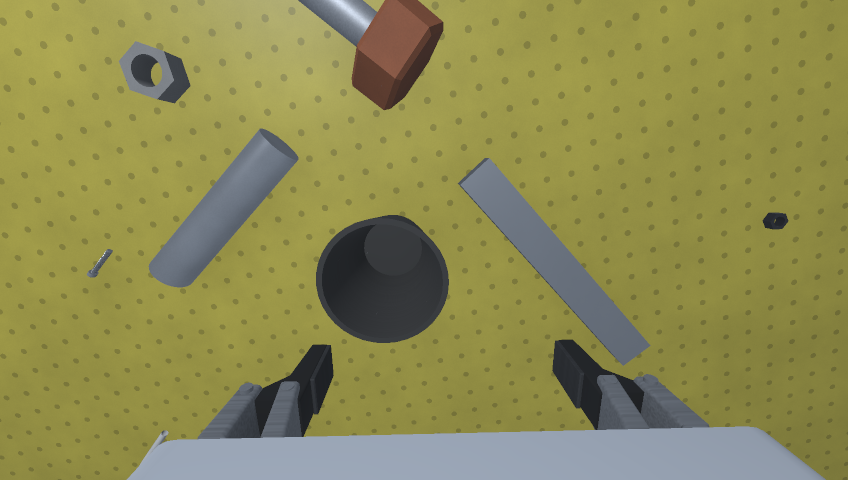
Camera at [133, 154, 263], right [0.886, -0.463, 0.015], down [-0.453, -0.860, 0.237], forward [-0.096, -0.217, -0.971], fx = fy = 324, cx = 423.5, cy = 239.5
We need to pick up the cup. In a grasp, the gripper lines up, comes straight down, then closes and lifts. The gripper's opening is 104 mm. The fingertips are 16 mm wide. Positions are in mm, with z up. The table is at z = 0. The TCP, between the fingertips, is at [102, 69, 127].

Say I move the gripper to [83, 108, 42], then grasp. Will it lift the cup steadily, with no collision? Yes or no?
Yes

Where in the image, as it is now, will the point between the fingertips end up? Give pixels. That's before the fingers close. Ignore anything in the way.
[386, 254]
